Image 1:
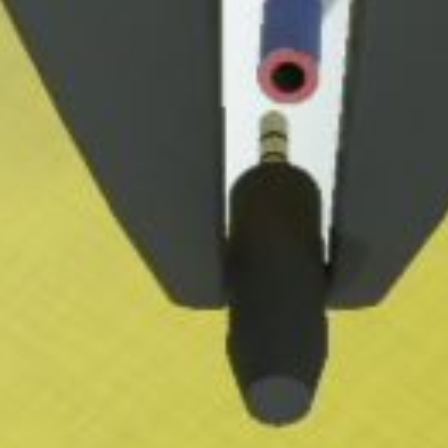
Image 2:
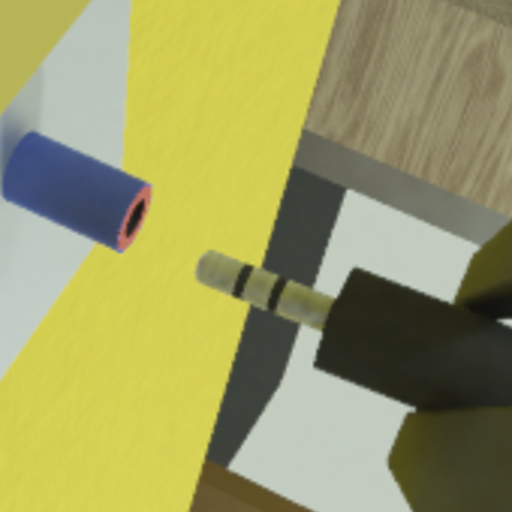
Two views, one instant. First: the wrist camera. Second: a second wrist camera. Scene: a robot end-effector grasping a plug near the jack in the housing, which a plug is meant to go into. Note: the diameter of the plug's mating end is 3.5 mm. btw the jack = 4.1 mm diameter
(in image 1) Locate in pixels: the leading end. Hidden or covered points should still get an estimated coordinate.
x=273, y=121
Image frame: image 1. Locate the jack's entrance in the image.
x=288, y=77
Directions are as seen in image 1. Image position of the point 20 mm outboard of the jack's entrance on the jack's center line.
x=281, y=188
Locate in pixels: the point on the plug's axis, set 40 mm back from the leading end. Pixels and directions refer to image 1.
x=277, y=371
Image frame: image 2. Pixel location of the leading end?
x=199, y=264
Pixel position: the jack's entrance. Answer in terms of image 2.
x=134, y=218
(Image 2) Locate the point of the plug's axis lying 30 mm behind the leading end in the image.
x=494, y=380
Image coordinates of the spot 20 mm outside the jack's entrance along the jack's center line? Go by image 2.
x=320, y=302
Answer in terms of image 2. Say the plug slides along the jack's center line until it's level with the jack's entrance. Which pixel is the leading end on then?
x=129, y=231
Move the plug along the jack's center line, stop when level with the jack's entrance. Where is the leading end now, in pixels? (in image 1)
x=276, y=79
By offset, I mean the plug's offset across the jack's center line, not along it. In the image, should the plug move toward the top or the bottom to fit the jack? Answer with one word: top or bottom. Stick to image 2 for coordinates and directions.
top
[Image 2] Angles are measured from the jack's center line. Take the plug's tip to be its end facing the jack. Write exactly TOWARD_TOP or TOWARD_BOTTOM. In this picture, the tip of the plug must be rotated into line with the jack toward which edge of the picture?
TOWARD_TOP
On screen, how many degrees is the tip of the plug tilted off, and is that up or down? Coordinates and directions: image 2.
3.1°, down
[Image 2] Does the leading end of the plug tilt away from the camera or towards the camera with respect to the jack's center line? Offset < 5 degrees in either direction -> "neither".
neither
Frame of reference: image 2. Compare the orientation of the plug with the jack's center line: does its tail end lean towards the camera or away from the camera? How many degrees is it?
Away, 0.7 degrees
